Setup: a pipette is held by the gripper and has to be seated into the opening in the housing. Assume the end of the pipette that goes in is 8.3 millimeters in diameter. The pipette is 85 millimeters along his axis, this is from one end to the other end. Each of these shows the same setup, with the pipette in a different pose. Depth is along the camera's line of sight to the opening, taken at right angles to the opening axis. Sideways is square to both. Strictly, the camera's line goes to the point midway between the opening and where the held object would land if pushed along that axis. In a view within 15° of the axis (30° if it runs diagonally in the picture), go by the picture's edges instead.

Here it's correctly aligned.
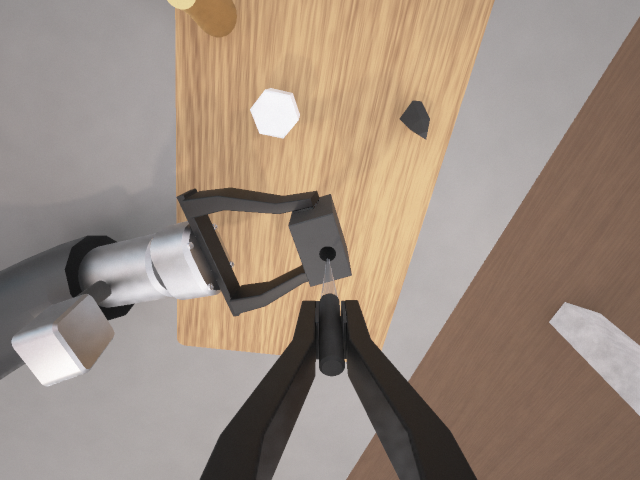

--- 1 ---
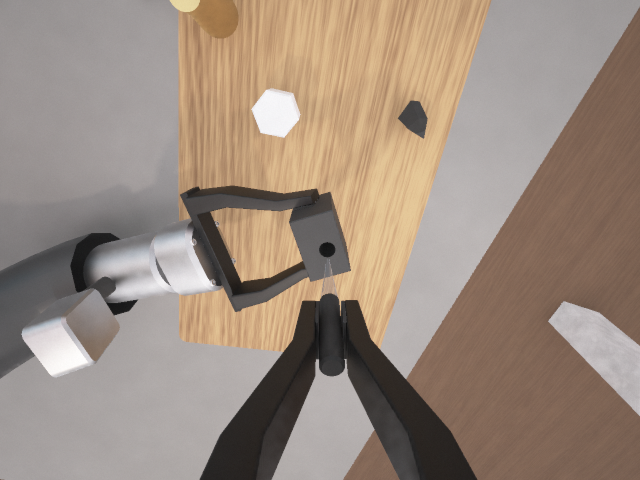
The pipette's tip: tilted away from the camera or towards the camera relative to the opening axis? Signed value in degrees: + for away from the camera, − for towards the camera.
0

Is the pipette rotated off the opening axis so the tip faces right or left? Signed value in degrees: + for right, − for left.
0

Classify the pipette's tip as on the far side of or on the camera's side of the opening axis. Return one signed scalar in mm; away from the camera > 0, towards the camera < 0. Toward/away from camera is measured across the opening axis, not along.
0.0

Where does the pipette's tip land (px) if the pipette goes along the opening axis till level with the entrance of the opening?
(327, 249)

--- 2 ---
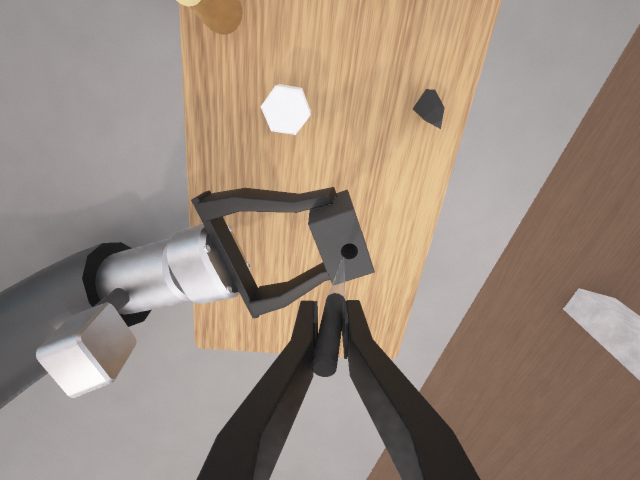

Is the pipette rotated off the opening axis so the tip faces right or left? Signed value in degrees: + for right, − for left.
8

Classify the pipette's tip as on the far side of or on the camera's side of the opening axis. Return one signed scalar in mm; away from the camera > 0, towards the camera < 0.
1.8

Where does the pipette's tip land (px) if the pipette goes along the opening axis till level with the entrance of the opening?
(343, 255)

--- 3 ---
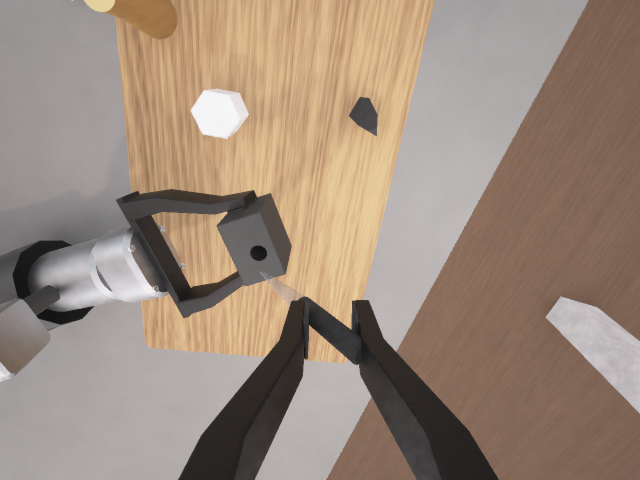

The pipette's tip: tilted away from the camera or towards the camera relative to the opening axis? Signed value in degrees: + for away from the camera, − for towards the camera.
17

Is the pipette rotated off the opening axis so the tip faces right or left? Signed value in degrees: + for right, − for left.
-30

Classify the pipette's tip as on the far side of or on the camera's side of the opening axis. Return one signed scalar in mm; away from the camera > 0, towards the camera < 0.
1.2

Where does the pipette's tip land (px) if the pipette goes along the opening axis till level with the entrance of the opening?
(266, 258)

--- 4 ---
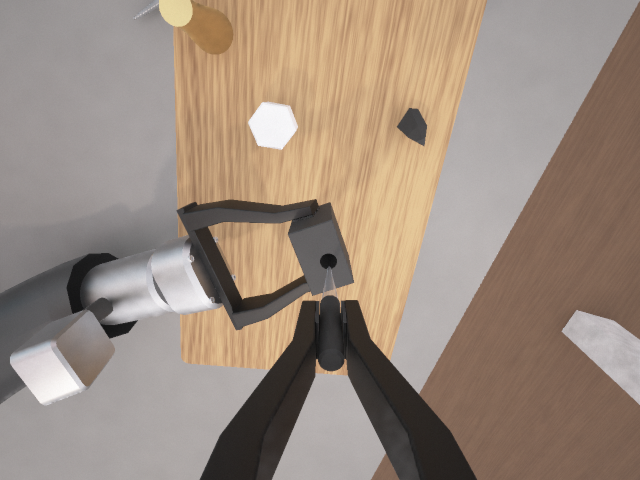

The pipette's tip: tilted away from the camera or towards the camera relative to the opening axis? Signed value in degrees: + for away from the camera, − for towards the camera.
2

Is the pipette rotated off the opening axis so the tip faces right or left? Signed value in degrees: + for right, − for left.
0

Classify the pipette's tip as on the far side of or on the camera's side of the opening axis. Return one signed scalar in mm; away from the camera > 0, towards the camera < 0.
2.2

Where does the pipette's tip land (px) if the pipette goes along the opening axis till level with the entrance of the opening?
(329, 264)

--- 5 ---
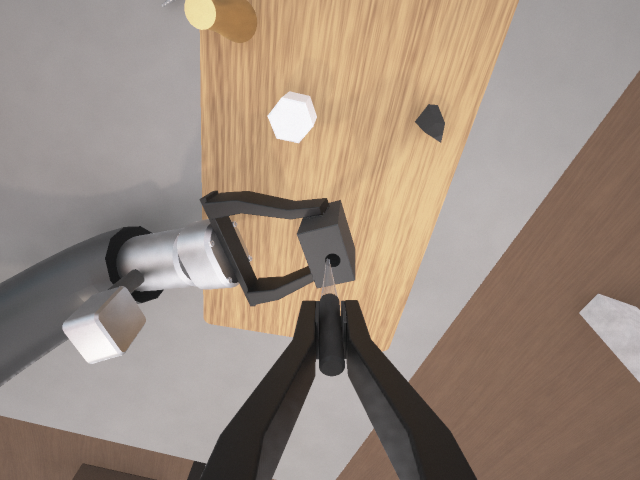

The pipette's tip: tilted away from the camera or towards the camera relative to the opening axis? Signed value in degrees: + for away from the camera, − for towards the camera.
5

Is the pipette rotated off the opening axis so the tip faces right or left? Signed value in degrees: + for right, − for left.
-5

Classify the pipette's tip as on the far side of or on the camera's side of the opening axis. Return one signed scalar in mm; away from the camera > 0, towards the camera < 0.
-11.6

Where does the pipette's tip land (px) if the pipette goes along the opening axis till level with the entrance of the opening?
(330, 243)

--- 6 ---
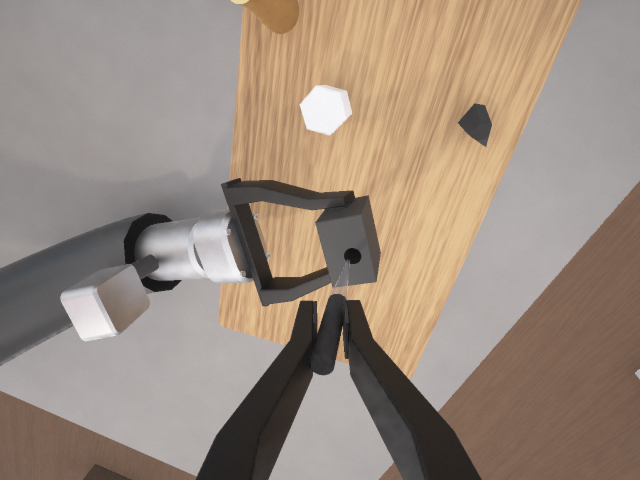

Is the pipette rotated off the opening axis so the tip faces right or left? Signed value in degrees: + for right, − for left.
-2

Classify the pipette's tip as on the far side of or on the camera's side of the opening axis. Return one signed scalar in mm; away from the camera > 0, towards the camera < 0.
2.9

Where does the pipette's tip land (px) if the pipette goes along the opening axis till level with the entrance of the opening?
(348, 259)
